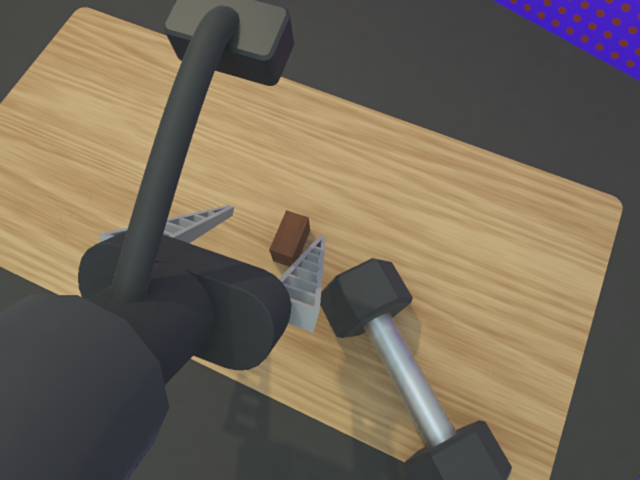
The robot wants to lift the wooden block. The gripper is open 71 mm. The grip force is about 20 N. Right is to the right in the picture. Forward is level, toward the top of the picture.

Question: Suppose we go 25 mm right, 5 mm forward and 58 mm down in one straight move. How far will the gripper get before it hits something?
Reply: About 41 mm
